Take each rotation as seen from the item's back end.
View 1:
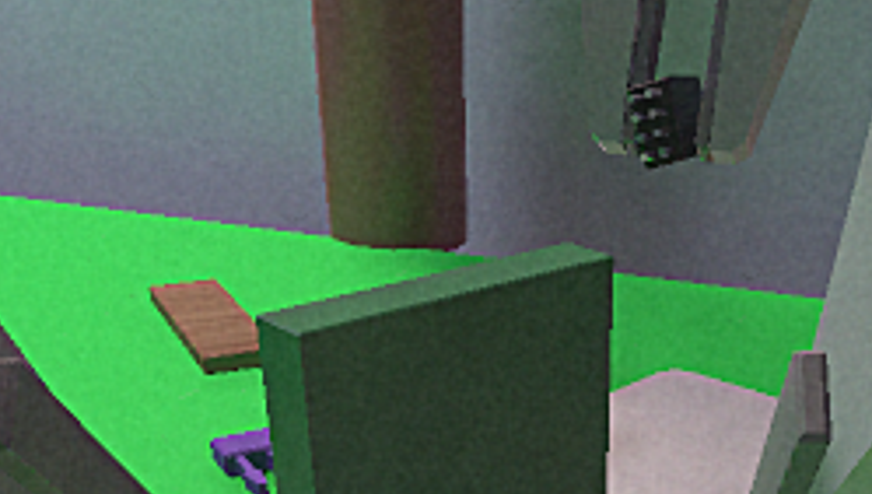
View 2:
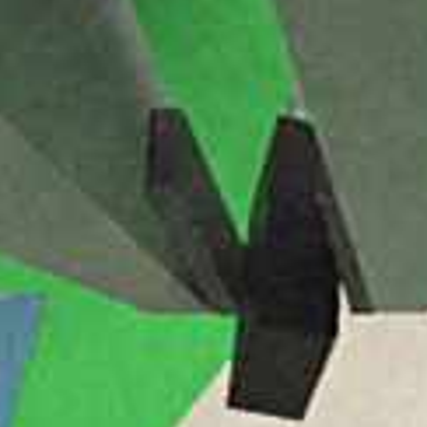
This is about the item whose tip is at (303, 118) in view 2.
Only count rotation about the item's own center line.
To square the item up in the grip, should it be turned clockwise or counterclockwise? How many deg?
counterclockwise, 19°
